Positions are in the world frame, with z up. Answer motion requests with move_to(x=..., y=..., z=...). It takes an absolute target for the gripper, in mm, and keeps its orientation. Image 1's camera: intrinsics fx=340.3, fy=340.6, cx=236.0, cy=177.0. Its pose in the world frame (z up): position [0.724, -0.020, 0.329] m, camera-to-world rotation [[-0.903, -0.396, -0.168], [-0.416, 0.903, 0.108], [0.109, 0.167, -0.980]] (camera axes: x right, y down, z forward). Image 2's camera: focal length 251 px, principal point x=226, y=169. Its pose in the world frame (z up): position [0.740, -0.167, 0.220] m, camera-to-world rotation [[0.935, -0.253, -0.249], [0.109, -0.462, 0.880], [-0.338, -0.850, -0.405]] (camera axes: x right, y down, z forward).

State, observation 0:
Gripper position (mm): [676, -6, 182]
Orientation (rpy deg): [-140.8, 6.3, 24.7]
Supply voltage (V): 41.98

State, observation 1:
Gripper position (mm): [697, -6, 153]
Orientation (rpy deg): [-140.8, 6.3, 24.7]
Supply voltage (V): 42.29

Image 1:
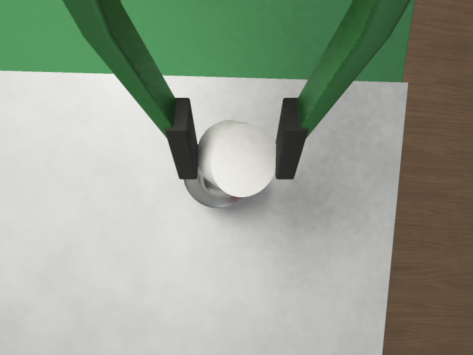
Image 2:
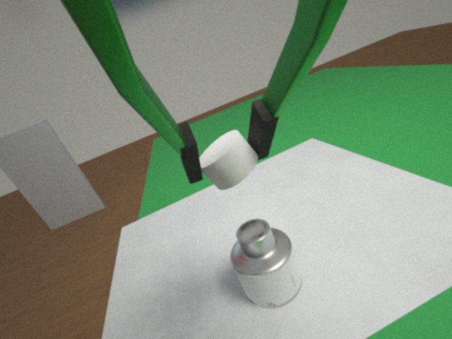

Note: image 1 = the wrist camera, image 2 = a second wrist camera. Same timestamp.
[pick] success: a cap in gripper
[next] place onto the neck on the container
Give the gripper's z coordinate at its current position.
153
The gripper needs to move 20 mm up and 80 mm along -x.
move_to(x=617, y=-6, z=173)
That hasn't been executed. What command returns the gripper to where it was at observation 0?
move_to(x=676, y=-6, z=182)
